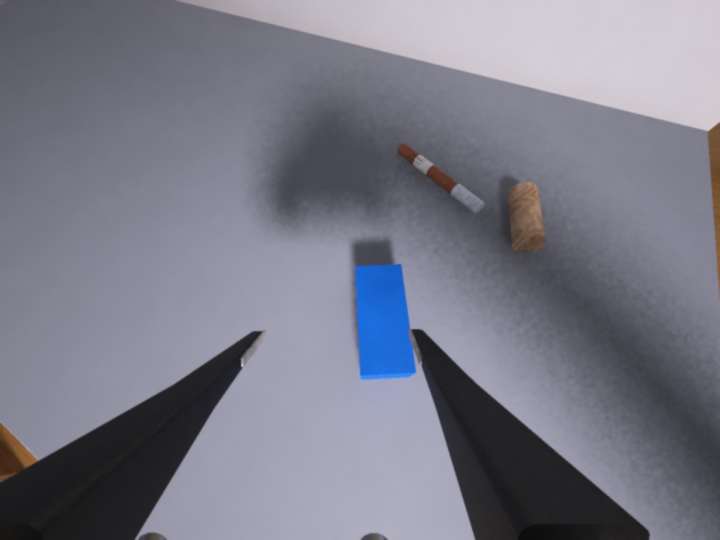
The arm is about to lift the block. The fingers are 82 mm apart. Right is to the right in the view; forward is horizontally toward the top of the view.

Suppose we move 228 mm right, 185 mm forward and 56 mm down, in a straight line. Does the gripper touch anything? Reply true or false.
false

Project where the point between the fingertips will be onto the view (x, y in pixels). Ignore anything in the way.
[562, 171]

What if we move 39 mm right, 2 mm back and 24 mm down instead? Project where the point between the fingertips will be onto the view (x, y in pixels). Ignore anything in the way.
[401, 344]

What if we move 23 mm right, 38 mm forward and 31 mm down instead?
[373, 291]
